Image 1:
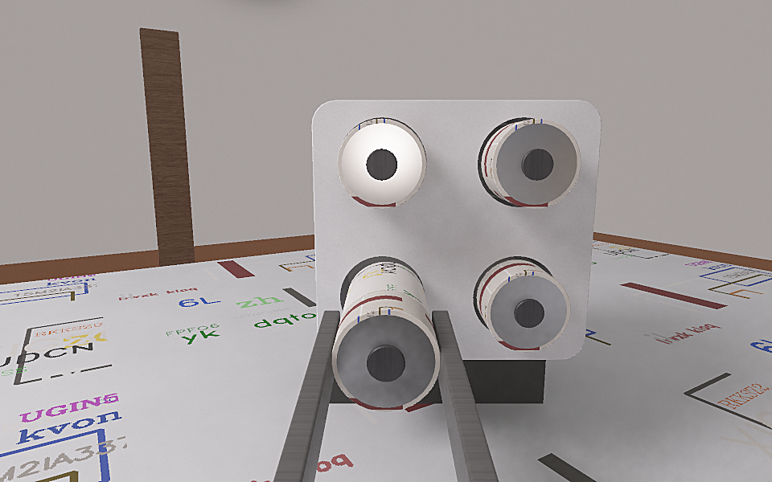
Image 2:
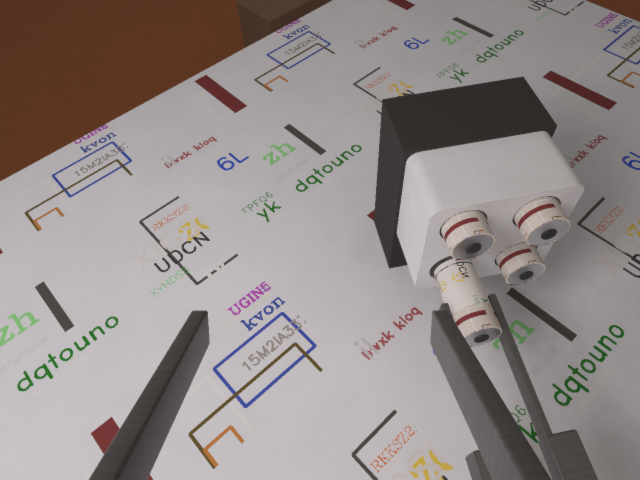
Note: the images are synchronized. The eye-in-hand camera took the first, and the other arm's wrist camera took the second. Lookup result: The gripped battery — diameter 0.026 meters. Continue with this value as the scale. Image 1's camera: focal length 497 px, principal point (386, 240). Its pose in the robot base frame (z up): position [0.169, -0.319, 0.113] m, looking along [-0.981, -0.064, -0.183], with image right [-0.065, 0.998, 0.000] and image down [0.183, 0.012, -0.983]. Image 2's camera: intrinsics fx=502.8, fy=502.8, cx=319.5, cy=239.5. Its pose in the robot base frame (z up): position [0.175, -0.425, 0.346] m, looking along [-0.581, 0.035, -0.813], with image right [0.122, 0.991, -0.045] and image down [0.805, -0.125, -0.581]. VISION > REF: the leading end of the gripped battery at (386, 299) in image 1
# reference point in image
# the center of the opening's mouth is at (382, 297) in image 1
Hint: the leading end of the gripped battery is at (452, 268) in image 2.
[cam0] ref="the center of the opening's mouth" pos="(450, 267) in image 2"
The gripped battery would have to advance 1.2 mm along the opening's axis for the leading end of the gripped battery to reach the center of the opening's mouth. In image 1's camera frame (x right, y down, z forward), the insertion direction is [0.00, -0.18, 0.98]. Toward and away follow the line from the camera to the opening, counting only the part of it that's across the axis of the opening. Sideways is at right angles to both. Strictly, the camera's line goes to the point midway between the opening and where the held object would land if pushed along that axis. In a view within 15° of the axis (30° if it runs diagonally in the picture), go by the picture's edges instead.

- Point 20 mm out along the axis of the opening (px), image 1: (381, 317)
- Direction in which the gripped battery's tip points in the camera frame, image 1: [0.00, -0.18, 0.98]
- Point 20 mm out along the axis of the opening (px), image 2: (461, 293)
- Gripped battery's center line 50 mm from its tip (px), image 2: (481, 337)
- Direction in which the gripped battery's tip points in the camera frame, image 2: [-0.19, -0.79, 0.58]
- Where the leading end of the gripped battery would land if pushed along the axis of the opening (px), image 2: (452, 266)
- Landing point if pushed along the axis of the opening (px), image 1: (386, 298)

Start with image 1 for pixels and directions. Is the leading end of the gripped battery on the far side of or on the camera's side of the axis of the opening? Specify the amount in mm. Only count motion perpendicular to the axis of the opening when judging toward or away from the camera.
0 mm

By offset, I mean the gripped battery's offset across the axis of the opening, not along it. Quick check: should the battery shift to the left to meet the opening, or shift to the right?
It should shift to the left.

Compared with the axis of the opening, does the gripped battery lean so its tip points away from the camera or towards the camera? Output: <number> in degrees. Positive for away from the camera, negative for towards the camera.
0
